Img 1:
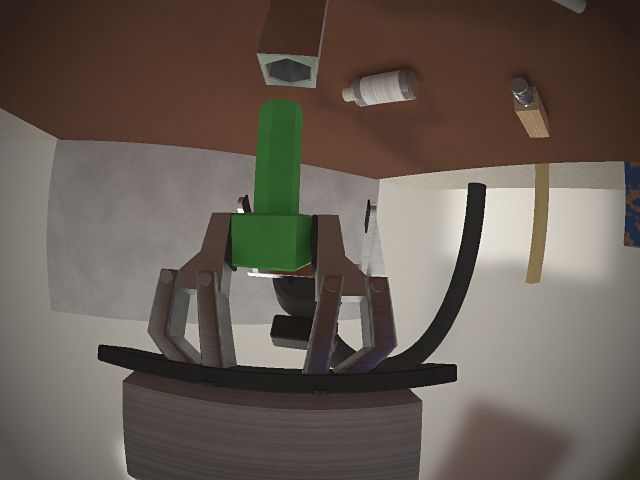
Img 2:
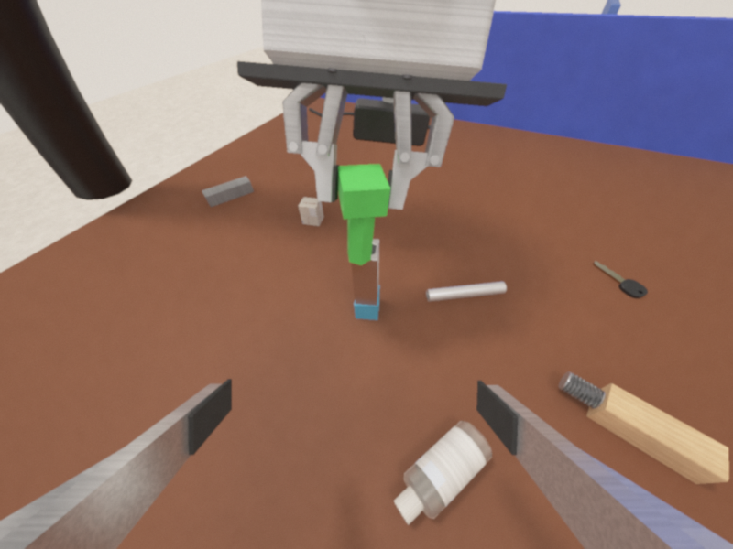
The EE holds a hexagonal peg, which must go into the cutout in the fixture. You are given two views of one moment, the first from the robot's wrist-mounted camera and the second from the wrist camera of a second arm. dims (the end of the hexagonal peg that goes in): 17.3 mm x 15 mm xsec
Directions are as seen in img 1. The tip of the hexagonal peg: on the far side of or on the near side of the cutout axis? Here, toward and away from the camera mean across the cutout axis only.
Far side
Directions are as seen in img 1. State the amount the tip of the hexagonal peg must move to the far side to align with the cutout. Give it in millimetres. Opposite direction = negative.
-16.0
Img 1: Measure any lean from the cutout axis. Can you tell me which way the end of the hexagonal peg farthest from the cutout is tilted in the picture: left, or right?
Right
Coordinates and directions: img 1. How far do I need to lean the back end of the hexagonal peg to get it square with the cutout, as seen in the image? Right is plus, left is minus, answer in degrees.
-4°
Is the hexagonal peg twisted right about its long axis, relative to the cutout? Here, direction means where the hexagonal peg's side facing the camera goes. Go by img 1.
No
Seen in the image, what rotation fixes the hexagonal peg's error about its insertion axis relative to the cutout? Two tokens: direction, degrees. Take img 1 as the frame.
clockwise 16
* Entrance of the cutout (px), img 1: (288, 72)
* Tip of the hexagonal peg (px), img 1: (281, 108)
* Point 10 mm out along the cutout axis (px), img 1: (284, 96)
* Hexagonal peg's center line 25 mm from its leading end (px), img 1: (278, 168)
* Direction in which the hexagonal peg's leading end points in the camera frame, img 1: [0.03, -1.00, -0.06]
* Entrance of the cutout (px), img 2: (365, 248)
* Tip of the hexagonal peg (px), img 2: (359, 256)
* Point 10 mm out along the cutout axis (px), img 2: (365, 238)
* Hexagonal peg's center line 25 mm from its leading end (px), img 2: (360, 228)
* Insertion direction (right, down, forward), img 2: [0.03, 0.65, 0.76]
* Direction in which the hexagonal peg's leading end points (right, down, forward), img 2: [-0.05, 0.65, 0.76]
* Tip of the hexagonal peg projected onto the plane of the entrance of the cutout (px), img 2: (359, 263)
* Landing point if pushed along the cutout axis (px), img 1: (284, 91)
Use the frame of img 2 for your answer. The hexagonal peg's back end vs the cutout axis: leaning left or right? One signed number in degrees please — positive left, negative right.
-5
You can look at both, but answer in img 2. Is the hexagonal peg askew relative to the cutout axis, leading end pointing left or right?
Left
